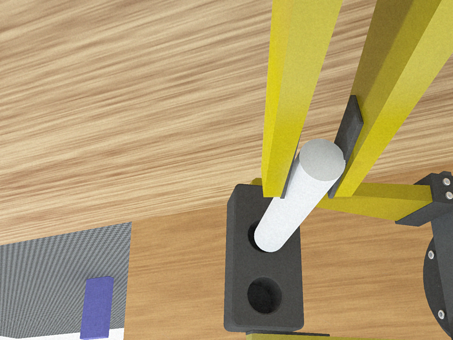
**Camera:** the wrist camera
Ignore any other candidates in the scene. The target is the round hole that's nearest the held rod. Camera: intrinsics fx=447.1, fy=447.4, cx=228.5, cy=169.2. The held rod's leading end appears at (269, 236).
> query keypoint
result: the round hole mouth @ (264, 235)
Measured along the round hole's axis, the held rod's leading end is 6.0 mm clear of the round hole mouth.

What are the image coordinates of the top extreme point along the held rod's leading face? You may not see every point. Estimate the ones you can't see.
(268, 222)

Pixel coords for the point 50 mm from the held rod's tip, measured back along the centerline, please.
(297, 196)

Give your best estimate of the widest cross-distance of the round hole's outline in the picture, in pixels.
34 px

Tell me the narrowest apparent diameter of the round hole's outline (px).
31 px

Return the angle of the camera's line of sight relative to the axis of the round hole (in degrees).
22°

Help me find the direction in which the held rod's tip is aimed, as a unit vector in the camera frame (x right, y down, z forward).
[-0.11, 0.42, 0.90]

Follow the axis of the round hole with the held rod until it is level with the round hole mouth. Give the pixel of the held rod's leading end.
(266, 240)

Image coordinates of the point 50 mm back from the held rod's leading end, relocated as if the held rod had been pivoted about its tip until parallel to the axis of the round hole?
(306, 196)

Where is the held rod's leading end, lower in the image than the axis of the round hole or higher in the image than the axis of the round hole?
Lower

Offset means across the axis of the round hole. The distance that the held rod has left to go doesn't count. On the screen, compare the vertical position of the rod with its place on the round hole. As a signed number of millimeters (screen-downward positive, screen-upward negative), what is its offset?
+2.5 mm

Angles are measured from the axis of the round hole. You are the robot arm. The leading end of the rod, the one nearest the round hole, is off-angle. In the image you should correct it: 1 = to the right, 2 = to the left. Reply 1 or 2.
2
